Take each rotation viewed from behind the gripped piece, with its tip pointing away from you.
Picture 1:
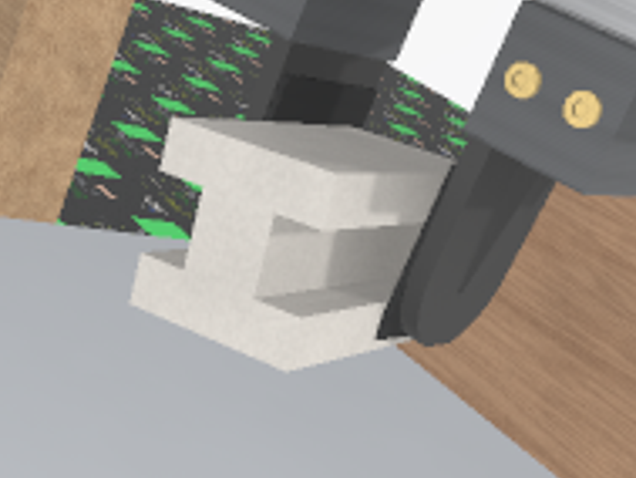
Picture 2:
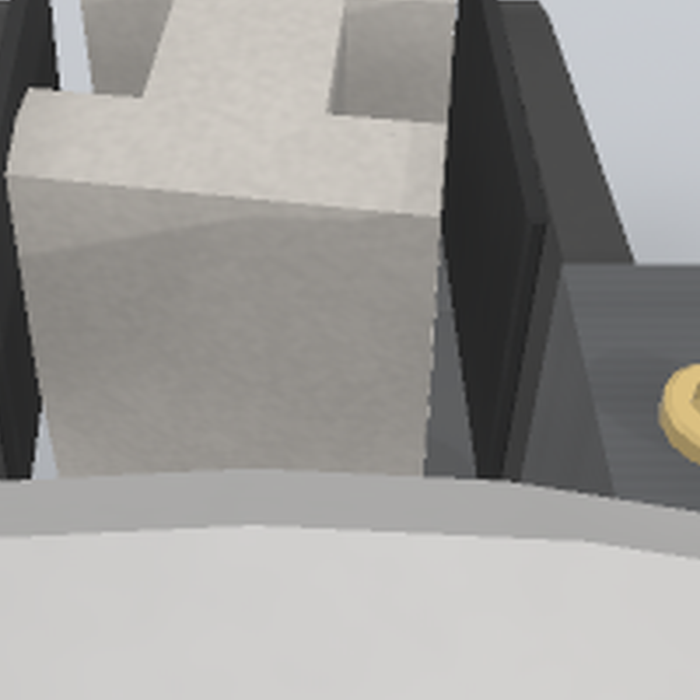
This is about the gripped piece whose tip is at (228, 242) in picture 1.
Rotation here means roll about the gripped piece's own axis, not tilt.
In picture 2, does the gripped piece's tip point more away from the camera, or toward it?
away

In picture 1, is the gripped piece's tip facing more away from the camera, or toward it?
toward

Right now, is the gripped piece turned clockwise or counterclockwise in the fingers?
clockwise

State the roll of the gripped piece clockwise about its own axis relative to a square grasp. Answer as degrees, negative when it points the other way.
9
